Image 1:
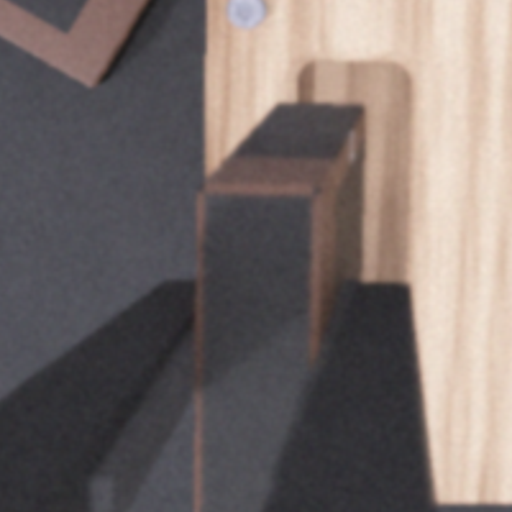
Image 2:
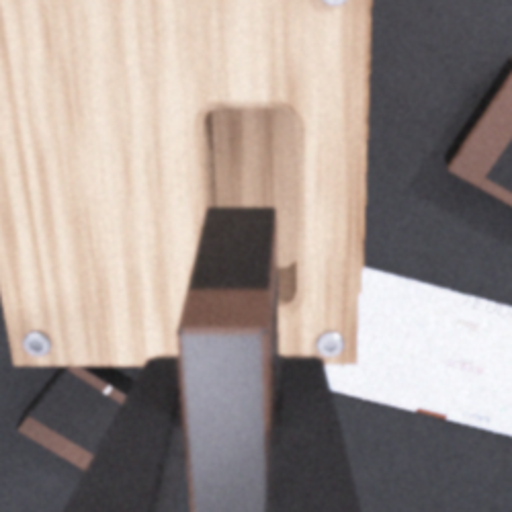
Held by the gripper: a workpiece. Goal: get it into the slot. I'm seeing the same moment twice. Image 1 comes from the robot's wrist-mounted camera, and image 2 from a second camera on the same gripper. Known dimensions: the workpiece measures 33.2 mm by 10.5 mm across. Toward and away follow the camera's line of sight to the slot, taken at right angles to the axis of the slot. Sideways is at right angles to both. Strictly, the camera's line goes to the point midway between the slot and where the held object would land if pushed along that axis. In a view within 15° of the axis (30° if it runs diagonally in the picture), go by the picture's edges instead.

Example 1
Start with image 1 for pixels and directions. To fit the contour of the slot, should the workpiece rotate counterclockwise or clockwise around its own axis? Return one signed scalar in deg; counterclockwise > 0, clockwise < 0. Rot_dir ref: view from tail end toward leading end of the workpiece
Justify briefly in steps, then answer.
Across its leading end, its midline runs from [278, 240] to [358, 241]
Matched to the slot, that would run from [278, 240] to [358, 241]
So it's rolled about 0°
So: 0

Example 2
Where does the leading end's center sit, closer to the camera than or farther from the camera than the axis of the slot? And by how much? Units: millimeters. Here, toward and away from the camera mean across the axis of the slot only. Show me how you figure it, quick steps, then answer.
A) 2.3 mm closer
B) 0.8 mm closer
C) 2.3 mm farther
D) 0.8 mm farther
Image 1: leading end at [318, 240], slot at [350, 198]
Image 2: leading end at [245, 303], slot at [251, 216]
Let g be the gap along the axis, d the offset away from image 1's camera, and s the offset to the right in image 1
s ≈ -1.4 mm
In image 1 it looks 5.9 mm out along the axis: 0.29 g + 0.96 d + 0.01 s = 5.9
In image 2 it looks 13.6 mm out along the axis: 0.4 g - 0.89 d - 0.22 s = 13.6
Solving: g = 28.1 mm, d = -2.3 mm
So: A

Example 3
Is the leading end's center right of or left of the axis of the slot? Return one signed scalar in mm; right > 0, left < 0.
-1.4

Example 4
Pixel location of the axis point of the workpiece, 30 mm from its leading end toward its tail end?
[271, 340]

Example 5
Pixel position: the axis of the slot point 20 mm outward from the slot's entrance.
[331, 242]

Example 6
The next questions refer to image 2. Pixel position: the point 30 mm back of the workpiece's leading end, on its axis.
[231, 413]

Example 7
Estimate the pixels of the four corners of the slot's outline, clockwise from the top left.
[200, 110], [295, 110], [296, 310], [212, 310]

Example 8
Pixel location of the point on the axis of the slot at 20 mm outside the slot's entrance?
[244, 265]

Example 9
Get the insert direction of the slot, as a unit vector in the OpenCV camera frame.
[-0.01, -0.51, 0.86]

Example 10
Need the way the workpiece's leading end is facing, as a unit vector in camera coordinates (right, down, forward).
[-0.01, -0.51, 0.86]

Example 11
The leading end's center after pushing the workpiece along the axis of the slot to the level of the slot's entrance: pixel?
[254, 230]

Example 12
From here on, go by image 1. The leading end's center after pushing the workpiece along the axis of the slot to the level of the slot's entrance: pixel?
[348, 179]
